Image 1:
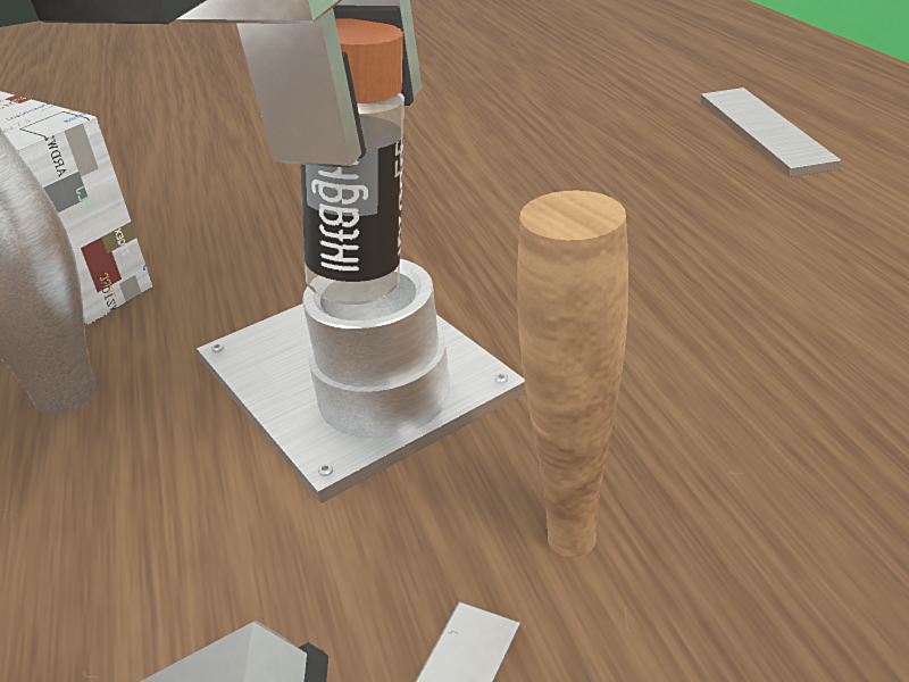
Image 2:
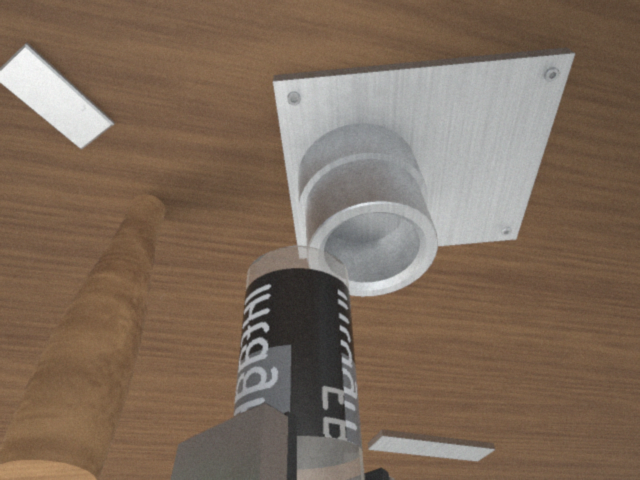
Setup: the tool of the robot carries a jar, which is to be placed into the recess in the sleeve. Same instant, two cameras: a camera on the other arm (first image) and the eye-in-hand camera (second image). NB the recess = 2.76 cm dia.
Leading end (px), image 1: (352, 285)
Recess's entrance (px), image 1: (367, 289)
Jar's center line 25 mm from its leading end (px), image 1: (352, 192)
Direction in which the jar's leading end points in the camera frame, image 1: [-0.05, 0.83, 0.55]
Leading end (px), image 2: (297, 271)
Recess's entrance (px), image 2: (372, 254)
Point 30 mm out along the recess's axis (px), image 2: (391, 344)
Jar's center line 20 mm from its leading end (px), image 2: (297, 350)
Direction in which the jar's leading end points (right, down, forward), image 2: [-0.03, -0.77, 0.63]
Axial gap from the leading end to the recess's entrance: 16.8 mm
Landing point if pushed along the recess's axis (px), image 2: (296, 224)
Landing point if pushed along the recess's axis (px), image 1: (362, 339)
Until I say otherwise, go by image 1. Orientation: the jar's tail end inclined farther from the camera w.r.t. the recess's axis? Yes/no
Yes
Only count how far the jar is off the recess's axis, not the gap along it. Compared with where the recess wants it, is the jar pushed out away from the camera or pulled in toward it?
Pulled in
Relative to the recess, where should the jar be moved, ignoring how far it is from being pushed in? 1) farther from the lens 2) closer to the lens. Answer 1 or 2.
1
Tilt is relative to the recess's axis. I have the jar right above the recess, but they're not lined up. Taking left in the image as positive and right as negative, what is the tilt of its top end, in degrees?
-8.2°
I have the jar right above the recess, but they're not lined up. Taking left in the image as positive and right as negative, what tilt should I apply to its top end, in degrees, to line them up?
8.2°
